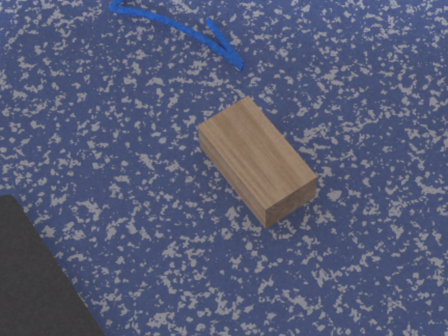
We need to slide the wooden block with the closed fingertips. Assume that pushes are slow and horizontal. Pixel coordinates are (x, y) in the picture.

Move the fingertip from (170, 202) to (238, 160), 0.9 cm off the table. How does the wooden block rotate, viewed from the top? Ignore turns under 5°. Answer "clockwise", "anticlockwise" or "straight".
clockwise
